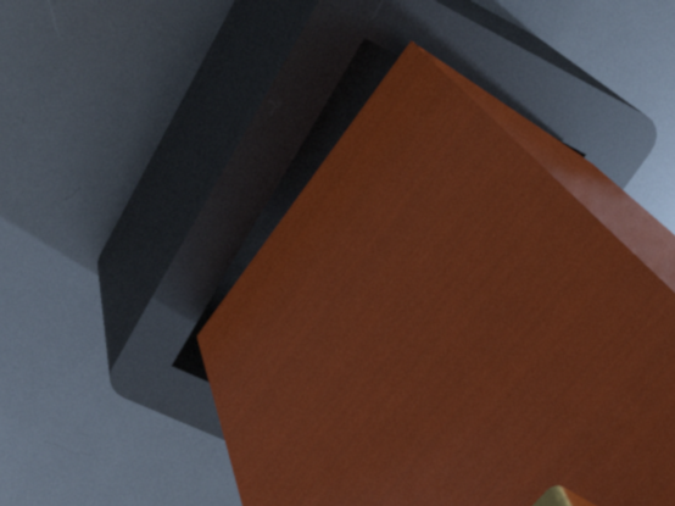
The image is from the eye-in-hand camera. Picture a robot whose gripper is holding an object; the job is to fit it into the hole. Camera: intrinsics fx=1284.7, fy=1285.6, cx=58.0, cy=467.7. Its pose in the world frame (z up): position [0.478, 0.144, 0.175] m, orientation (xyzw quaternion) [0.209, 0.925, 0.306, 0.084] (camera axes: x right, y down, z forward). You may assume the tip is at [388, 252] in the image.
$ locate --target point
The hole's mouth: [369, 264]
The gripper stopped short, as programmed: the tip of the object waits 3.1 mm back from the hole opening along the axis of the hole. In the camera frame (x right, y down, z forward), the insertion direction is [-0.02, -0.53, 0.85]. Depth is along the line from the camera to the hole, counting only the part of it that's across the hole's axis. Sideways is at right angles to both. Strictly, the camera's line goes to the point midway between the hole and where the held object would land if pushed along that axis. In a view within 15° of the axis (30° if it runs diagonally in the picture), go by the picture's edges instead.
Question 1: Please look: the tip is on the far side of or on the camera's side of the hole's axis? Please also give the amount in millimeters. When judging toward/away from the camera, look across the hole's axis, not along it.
camera's side, 1.7 mm

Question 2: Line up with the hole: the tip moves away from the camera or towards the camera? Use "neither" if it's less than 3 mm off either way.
neither

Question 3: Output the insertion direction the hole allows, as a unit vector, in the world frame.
[0.08, 0.06, -0.99]

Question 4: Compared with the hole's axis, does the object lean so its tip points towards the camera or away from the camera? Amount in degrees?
0°

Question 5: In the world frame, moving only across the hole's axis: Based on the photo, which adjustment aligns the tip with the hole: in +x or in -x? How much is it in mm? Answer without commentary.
+x, 2.0 mm

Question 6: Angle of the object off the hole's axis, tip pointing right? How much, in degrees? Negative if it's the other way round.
0

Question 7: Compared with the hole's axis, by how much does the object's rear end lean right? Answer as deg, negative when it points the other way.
0

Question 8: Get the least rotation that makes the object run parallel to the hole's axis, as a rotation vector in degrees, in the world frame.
[0, 0, 0]

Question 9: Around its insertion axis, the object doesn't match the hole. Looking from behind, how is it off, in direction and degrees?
Clockwise by 5°
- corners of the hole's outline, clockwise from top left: [364, 37], [586, 154], [374, 453], [171, 366]
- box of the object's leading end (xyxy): [196, 40, 592, 431]
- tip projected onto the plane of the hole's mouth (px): [381, 241]
